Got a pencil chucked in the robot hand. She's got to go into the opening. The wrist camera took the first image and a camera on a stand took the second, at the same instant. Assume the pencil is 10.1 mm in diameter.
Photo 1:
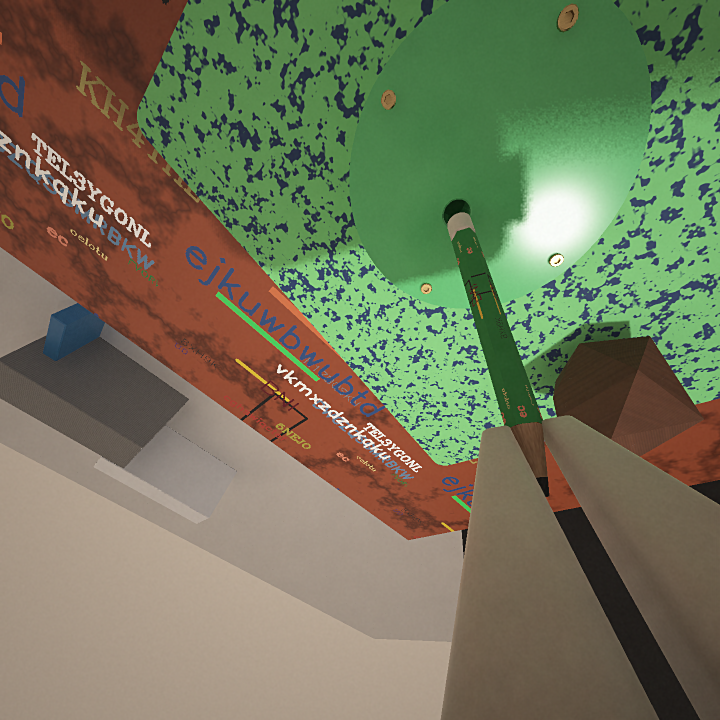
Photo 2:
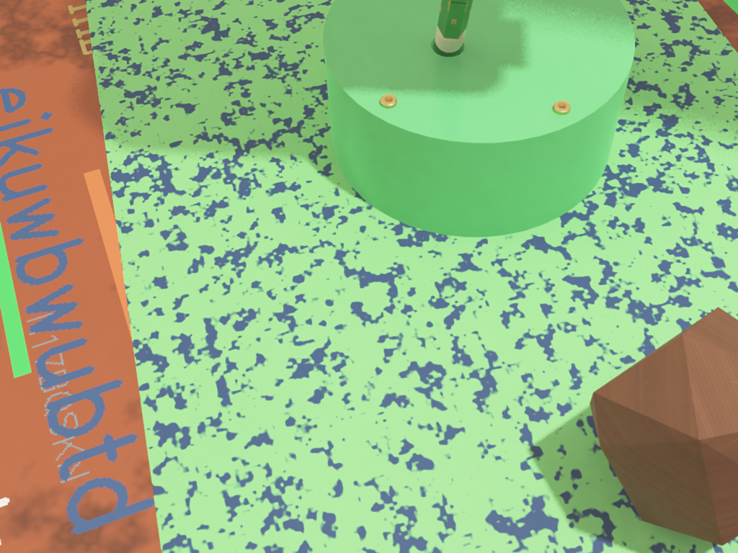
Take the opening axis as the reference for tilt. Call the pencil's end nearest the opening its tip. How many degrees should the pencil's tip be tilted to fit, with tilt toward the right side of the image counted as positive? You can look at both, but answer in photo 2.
4°
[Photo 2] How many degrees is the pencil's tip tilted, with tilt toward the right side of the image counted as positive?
-4°
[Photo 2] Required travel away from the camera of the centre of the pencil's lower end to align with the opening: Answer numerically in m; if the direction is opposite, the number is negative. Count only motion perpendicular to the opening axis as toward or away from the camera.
0.0026
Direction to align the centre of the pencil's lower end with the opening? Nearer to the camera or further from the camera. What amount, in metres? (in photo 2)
Further, 0.0026 m
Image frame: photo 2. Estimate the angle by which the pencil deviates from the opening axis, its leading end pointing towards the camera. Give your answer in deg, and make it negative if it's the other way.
-26
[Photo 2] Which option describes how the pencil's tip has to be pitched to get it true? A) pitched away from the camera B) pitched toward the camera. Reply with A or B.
B
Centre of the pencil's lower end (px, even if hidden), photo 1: x=458, y=221
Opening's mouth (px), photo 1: x=456, y=214
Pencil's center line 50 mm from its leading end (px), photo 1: x=486, y=307
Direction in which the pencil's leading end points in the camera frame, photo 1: [-0.03, -0.86, 0.51]
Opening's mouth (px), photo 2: x=448, y=45
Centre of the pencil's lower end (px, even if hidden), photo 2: x=448, y=40
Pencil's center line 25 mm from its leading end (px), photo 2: x=455, y=8
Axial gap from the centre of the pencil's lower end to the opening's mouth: 0.0042 m
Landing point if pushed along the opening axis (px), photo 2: x=448, y=49
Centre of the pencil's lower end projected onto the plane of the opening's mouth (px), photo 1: x=457, y=219
